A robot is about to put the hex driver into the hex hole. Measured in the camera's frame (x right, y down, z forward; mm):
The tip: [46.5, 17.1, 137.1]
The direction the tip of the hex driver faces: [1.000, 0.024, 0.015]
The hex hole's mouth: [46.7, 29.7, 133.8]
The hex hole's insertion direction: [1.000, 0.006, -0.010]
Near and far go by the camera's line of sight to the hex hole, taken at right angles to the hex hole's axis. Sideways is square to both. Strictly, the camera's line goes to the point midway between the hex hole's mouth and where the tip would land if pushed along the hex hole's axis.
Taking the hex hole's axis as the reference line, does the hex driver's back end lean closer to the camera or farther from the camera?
Closer
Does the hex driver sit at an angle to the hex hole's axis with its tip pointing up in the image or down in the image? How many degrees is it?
Down, 1 degree
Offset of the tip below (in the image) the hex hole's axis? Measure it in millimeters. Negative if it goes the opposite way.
-13.0
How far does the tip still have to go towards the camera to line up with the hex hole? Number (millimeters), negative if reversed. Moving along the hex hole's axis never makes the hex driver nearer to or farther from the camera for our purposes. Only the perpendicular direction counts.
1.1
